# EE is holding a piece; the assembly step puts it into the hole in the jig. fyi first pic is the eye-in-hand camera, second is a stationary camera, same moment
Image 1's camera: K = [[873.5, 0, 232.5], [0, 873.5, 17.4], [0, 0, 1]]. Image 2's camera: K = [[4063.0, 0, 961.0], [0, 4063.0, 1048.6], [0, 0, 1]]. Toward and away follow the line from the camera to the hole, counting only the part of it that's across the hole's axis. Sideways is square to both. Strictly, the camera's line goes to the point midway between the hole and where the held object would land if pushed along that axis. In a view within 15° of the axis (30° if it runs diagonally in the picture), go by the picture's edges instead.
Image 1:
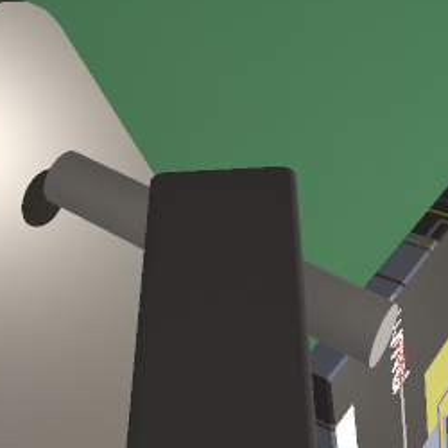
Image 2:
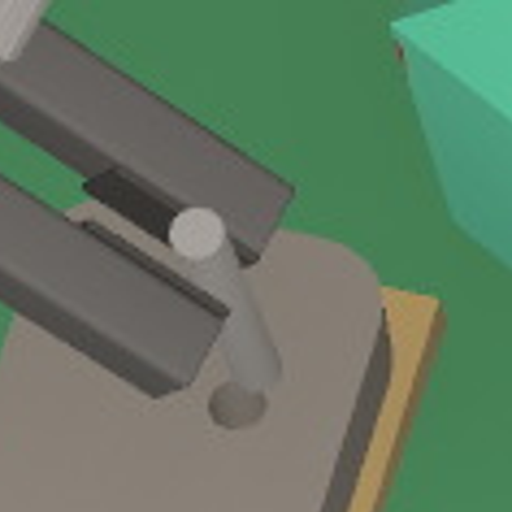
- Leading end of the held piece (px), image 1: (63, 176)
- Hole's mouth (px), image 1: (44, 197)
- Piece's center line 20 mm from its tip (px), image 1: (253, 271)
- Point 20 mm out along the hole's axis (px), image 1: (220, 273)
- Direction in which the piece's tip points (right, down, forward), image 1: [-0.84, -0.29, 0.46]
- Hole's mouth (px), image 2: (237, 404)
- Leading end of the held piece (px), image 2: (257, 369)
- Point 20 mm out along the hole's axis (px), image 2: (210, 298)
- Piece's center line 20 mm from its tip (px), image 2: (219, 284)
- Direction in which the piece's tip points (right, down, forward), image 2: [0.00, 0.23, 0.97]
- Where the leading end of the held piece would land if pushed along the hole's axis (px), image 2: (260, 383)
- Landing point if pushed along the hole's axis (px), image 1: (41, 167)

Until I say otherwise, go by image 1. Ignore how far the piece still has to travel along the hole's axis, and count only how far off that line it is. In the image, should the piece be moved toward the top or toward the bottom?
Bottom

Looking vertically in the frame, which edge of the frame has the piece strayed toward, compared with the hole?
The top edge

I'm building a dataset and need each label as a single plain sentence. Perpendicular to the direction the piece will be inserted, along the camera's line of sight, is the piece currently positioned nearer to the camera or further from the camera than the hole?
It is positioned nearer to the camera.

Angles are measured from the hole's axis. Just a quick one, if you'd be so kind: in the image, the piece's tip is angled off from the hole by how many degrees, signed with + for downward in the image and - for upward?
-3°

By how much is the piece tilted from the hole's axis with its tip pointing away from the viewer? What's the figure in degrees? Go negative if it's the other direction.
-6

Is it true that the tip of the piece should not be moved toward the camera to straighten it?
Yes

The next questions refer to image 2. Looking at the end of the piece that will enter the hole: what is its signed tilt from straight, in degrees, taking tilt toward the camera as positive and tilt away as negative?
-6°
